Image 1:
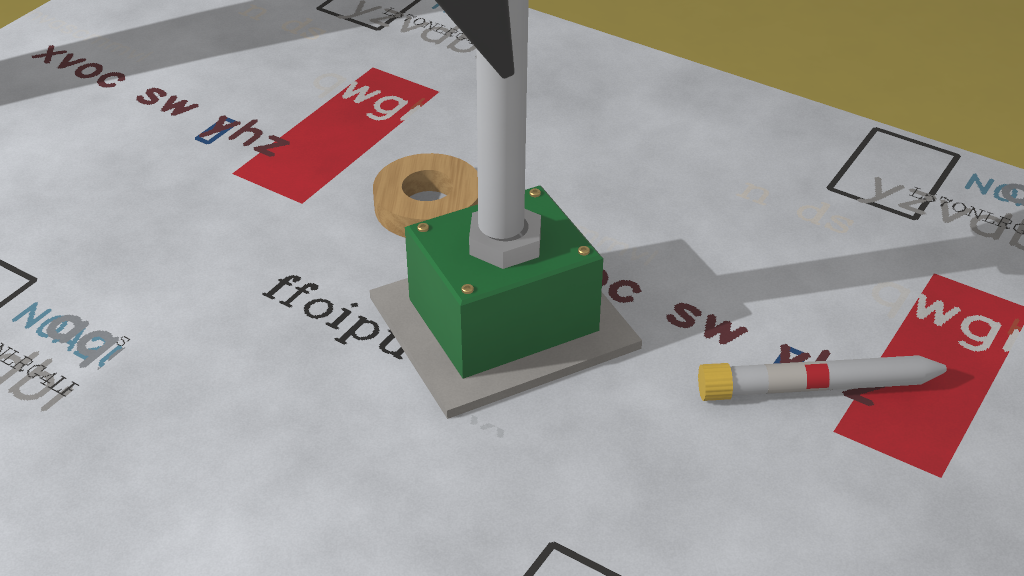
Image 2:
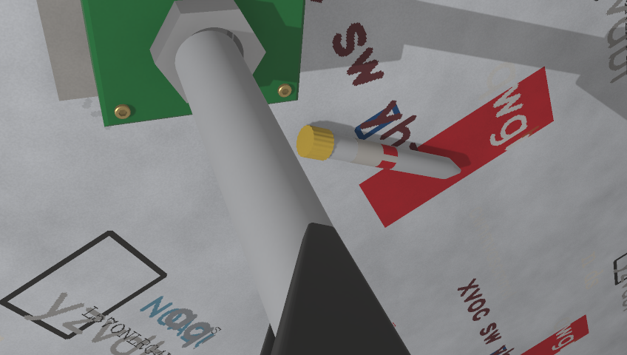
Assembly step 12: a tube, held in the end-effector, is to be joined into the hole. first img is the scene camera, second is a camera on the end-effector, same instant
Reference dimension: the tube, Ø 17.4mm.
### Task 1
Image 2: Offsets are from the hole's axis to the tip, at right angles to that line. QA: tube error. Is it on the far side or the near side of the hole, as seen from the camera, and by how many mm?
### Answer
Near side, 0.9 mm

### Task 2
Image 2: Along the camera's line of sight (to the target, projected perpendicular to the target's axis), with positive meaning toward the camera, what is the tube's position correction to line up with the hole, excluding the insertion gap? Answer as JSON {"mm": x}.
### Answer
{"mm": -0.9}

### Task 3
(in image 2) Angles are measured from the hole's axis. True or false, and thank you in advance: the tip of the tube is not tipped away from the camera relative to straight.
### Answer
True

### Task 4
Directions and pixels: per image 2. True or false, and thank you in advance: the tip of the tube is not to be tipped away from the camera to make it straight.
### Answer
False

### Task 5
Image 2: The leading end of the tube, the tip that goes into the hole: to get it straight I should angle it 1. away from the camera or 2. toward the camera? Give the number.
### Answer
1

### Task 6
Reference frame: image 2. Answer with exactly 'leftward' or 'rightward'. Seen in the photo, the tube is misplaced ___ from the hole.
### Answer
leftward

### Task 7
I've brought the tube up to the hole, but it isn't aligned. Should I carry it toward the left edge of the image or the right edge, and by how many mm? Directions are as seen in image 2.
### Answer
The right edge, 1.4 mm

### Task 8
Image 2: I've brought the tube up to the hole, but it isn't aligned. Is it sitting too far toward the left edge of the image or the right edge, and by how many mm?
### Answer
The left edge, 1.4 mm
